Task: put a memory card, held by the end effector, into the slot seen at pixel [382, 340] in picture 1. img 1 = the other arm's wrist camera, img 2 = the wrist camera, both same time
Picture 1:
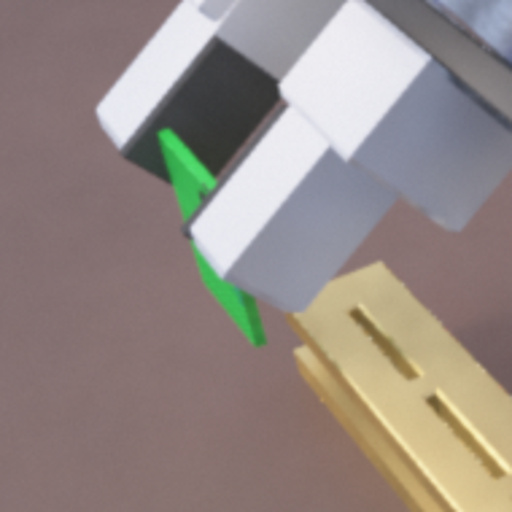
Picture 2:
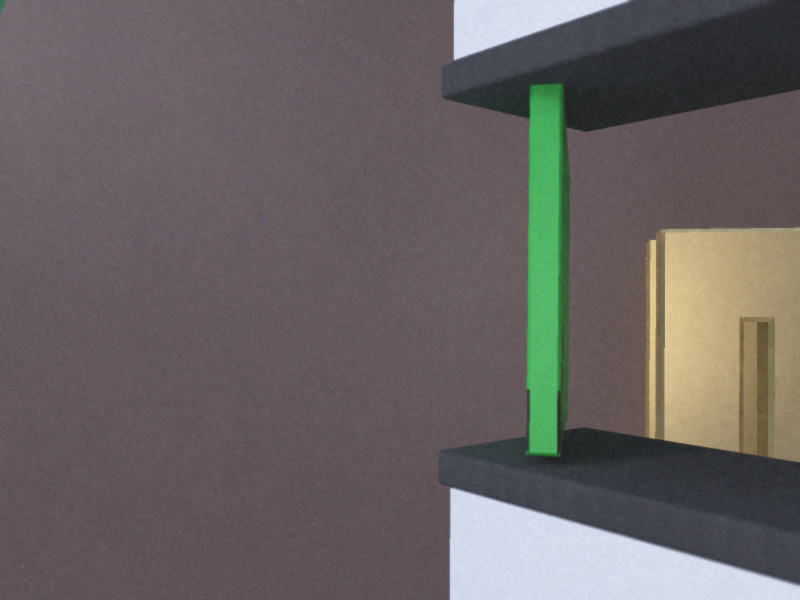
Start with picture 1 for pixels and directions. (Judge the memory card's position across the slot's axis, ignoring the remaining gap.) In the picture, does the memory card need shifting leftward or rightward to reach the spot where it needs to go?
It needs shifting rightward.

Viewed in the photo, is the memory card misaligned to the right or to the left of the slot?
Left

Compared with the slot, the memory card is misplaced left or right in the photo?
Left
